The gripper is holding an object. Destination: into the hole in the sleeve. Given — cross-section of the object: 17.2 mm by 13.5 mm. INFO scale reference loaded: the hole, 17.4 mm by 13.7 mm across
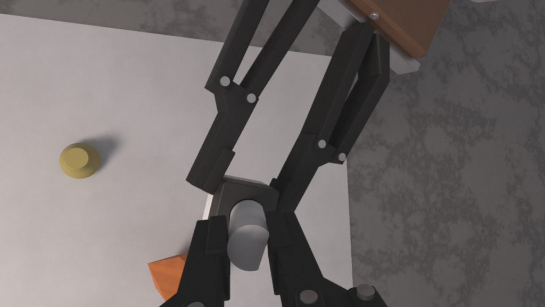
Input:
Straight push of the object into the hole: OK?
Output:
Not yet. Tilt the object's tail end 17° to the right and 4° toward the bottom of the picture, pivoting on its tip. Roll it 4° anticlockwise, as seen from its tail end. Then guide it straight in.

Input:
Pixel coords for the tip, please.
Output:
[248, 217]

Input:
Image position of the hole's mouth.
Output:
[246, 215]

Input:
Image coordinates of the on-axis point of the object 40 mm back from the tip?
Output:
[250, 246]

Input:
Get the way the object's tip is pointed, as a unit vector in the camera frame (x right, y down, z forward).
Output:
[-0.09, -0.09, 0.99]

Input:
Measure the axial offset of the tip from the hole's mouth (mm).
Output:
3 mm

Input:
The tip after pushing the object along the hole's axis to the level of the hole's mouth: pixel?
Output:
[246, 215]

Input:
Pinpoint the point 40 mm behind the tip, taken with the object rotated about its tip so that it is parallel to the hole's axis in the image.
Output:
[282, 249]
